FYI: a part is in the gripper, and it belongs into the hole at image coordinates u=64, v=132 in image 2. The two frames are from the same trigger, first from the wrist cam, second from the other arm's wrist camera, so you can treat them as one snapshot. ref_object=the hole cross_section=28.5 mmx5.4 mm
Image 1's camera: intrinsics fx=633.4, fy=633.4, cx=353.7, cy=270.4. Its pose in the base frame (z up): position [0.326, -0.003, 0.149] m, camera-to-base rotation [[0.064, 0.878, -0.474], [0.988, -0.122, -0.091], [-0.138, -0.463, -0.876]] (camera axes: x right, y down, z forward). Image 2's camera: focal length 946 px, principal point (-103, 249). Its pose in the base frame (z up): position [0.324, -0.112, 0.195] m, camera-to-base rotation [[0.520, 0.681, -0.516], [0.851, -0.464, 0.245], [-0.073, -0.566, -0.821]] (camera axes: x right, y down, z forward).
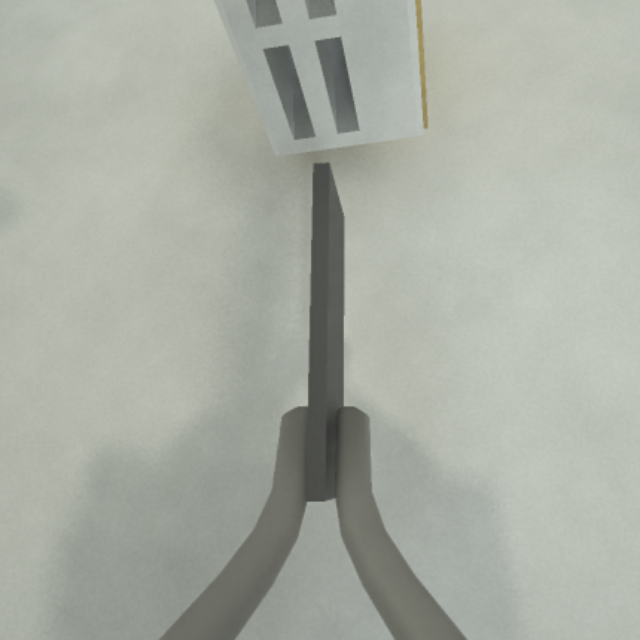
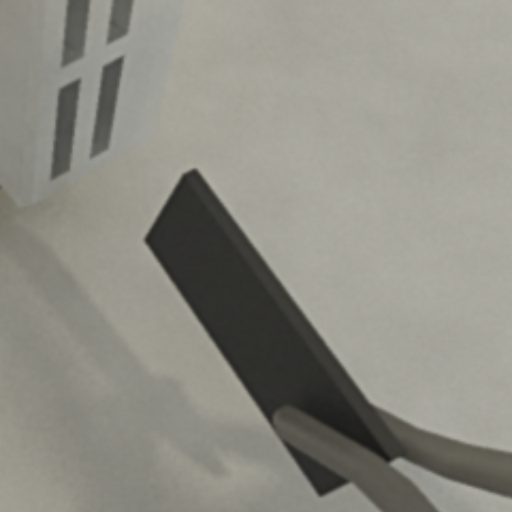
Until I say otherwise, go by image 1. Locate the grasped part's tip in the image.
(330, 192)
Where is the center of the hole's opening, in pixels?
(291, 96)
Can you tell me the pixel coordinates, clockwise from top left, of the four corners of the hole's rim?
(262, 48), (288, 44), (316, 136), (294, 140)
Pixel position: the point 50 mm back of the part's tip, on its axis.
(327, 444)
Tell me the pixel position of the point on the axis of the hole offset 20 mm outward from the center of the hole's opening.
(293, 169)
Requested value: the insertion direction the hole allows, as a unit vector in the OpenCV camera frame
[-0.06, -0.88, 0.47]
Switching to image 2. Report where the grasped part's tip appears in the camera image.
(167, 205)
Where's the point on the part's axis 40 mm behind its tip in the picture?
(292, 380)
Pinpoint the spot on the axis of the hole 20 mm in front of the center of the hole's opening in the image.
(127, 196)
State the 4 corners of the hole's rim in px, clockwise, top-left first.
(58, 88), (81, 77), (69, 170), (49, 181)
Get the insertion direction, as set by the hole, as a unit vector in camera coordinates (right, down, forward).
[-0.52, -0.68, 0.52]
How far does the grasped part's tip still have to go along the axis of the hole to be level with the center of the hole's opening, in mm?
24.4 mm
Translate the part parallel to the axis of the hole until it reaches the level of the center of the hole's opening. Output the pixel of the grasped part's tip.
(90, 128)
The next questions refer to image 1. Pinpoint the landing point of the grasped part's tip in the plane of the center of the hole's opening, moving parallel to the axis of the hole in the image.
(325, 103)
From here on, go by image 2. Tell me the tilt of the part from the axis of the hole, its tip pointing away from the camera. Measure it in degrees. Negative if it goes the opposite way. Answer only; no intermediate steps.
-6
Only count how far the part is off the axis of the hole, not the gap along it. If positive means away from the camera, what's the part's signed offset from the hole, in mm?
+6.5 mm
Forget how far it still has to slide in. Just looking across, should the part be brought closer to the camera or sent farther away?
closer
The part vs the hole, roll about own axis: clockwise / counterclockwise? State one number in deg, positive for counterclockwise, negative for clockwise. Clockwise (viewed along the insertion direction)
-2
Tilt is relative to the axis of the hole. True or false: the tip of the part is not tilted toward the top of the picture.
False
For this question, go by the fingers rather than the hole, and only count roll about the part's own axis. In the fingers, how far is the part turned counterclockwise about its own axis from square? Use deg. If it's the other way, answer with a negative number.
5
